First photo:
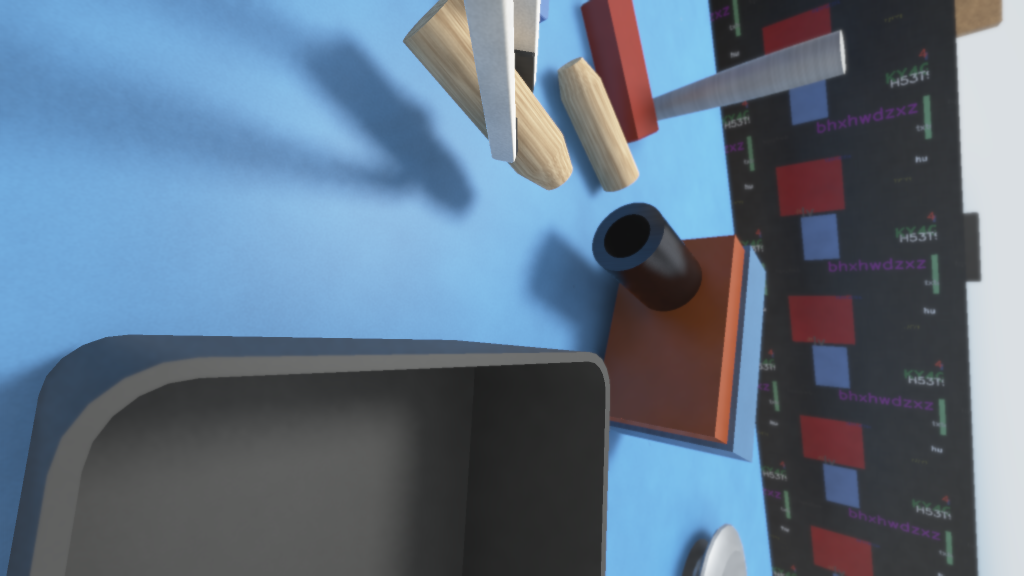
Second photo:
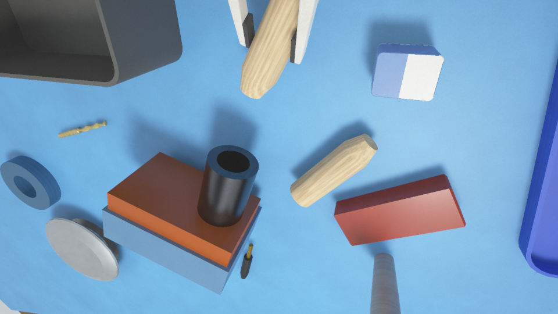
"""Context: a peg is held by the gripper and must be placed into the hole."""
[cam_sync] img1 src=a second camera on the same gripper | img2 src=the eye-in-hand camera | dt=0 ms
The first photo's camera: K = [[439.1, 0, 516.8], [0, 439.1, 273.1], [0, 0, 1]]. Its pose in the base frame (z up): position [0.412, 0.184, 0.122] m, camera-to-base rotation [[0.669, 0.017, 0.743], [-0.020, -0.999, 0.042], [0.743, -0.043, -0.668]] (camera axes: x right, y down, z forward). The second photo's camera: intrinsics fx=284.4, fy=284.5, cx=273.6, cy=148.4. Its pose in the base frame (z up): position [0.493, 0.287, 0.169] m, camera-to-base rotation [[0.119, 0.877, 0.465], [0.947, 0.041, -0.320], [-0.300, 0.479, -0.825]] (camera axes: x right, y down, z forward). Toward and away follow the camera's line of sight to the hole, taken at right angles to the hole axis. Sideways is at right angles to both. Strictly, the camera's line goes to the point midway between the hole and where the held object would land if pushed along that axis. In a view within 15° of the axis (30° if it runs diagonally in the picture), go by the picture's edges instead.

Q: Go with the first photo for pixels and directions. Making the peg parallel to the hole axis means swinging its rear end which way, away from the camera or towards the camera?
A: Towards
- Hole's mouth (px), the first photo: [626, 235]
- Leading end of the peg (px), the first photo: [557, 177]
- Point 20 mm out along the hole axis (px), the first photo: [603, 210]
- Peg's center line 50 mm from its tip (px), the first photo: [462, 57]
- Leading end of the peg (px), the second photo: [250, 92]
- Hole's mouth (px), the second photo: [233, 161]
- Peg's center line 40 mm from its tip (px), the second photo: [284, 21]
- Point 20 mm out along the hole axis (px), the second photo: [240, 135]
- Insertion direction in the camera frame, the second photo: [-0.29, 0.78, 0.56]
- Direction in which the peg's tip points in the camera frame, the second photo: [-0.44, 0.73, 0.52]
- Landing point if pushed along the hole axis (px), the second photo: [233, 157]
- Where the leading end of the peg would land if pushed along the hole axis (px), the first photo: [618, 240]
